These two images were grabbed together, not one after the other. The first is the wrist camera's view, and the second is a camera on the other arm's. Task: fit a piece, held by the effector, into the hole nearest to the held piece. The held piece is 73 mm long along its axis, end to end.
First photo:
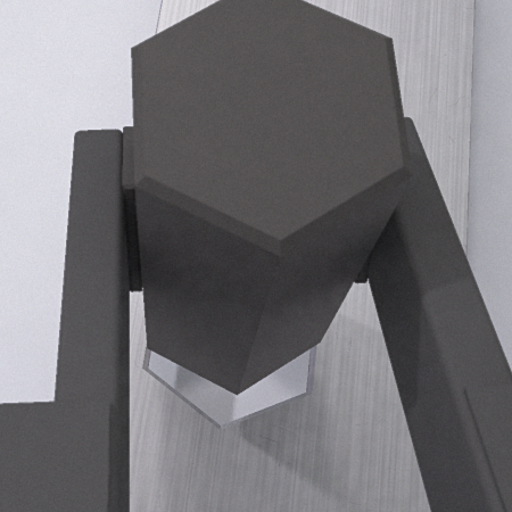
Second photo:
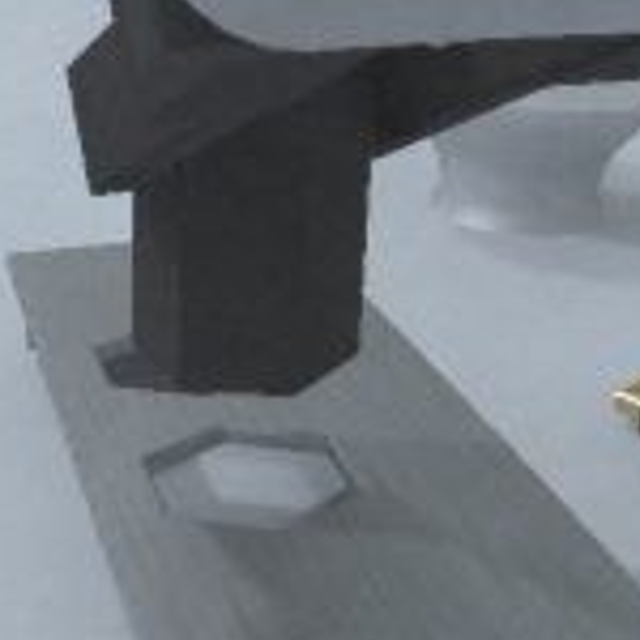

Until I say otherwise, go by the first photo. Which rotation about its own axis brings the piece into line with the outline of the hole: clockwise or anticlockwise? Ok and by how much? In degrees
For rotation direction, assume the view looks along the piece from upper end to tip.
clockwise, 11°

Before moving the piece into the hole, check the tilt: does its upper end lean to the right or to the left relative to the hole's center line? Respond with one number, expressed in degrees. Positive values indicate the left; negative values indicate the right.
-1

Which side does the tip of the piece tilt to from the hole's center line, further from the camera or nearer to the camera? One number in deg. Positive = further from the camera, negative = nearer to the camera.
1
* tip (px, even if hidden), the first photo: (230, 299)
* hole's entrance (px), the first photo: (232, 333)
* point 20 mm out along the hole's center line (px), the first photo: (238, 301)
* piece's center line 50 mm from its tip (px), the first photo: (252, 187)
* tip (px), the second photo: (245, 354)
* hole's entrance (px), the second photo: (252, 472)
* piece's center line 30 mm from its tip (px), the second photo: (250, 168)
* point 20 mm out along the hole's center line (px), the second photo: (254, 358)
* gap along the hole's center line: 20.9 mm
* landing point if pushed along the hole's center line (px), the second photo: (244, 473)
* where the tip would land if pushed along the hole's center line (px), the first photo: (225, 333)
